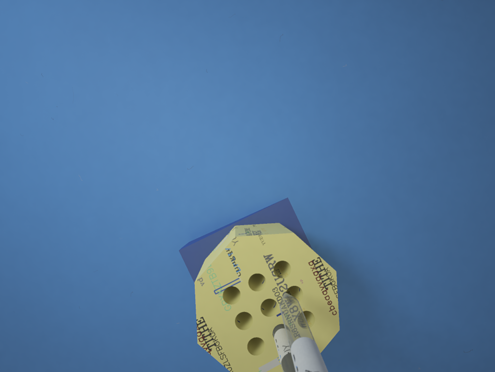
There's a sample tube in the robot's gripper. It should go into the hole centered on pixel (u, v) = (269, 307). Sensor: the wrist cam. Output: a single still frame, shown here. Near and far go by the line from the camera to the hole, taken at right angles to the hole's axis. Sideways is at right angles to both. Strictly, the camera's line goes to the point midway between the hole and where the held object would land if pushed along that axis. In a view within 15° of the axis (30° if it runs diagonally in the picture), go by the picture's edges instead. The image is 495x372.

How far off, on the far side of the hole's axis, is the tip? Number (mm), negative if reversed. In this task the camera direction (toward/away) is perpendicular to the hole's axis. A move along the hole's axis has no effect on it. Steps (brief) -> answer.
Tip at [286, 295], hole at [269, 307]
Gap along the axis ≈ 11.5 mm
Pushed straight in, it lands at [281, 286]
Its miss has a component of 14.3 px nearer to the camera
Scale that way ≈ 1.4 px/mm
Offset = 14.3 / 1.4 = 10.2 mm
So: -10.2
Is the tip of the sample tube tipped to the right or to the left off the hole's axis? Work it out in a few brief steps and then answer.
Tip at [286, 295]
30 mm back along its center line: [297, 330]
If it were straight, that would be at [301, 326]
The difference has a component of 4.8 px to the left
At about 1.98 px/mm, that's 4.8 / 1.98 = 2.4 mm
Its tail end leans asin(2.4 / 30) = 5° that way, so its tip points to the right
So: right
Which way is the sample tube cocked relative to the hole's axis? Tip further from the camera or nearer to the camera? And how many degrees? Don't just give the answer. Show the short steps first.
Tip at [286, 295]
30 mm back along its center line: [297, 330]
If it were straight, that would be at [301, 326]
The difference has a component of 2.7 px further from the camera
At about 1.98 px/mm, that's 2.7 / 1.98 = 1.4 mm
Its tail end leans asin(1.4 / 30) = 3° that way, so its tip points nearer to the camera
So: 3° nearer
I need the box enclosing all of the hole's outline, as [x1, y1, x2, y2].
[260, 298, 278, 316]
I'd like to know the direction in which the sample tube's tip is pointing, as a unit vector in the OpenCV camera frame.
[0.00, -0.05, 1.00]
